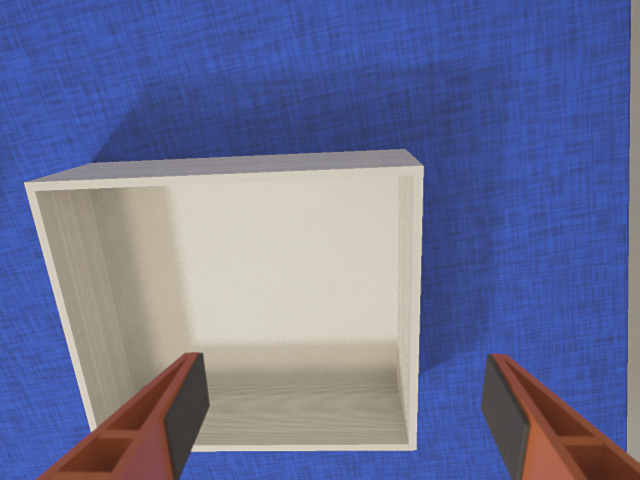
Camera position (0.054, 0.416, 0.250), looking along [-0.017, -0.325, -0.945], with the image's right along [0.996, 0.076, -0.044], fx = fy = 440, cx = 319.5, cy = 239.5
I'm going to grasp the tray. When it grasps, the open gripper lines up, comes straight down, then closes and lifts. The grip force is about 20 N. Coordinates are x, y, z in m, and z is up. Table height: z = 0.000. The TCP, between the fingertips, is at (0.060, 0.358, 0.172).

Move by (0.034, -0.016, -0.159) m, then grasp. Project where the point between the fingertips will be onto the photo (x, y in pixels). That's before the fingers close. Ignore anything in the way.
(400, 233)

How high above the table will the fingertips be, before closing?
0.013 m

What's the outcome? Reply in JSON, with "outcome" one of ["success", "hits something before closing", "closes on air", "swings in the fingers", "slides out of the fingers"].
{"outcome": "success"}
